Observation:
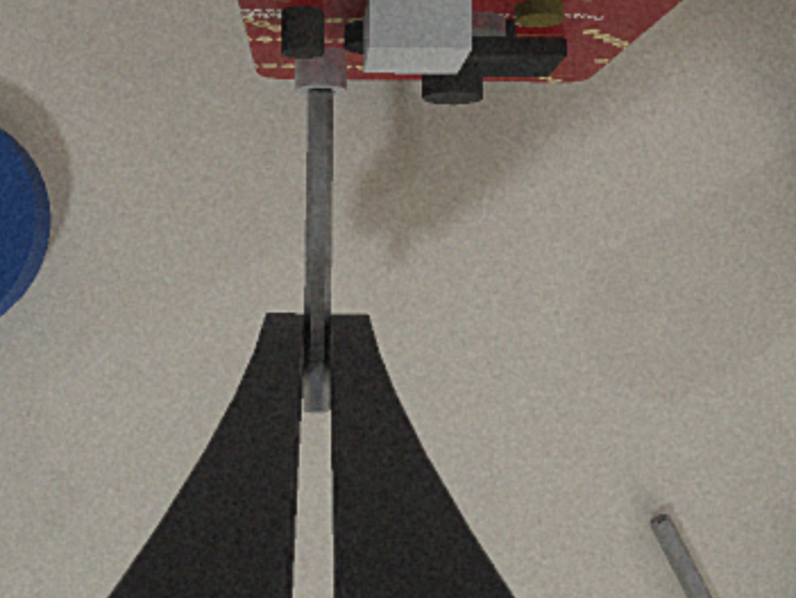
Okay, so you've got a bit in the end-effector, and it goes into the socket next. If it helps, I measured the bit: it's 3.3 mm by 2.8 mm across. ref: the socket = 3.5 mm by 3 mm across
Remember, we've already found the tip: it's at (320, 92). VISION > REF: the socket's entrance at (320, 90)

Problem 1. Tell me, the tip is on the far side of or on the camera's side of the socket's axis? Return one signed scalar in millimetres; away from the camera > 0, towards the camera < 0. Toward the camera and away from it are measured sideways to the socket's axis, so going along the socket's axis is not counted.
0

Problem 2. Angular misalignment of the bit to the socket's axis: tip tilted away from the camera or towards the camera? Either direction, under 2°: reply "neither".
neither

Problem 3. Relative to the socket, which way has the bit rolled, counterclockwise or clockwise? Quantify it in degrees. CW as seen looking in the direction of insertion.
Hard to tell from this view: somewhere between 14.0° clockwise and 27.0° counterclockwise. A closer look or another angle would help.
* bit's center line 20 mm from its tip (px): (318, 252)
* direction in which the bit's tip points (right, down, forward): [0.01, -0.99, 0.14]
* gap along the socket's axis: 0 mm
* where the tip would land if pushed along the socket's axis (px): (320, 90)
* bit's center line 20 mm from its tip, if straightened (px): (318, 252)
